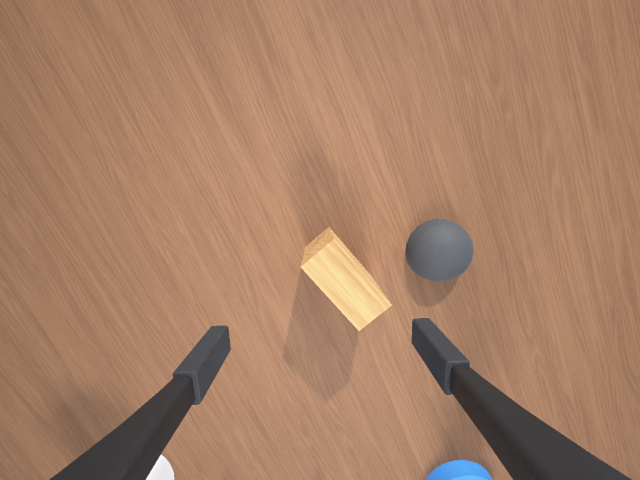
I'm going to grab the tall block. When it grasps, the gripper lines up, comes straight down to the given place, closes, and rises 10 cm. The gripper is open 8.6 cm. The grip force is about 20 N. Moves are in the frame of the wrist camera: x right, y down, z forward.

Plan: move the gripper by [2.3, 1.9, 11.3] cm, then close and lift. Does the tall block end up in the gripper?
No

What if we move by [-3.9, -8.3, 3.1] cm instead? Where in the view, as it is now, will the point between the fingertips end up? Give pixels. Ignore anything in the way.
[255, 176]

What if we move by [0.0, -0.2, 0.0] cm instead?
[321, 330]

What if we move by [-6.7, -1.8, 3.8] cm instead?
[214, 282]

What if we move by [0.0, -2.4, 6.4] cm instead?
[320, 268]

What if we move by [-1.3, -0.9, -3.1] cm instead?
[282, 343]

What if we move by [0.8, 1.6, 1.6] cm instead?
[336, 352]

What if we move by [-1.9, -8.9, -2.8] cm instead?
[267, 116]

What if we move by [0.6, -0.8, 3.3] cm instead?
[330, 300]
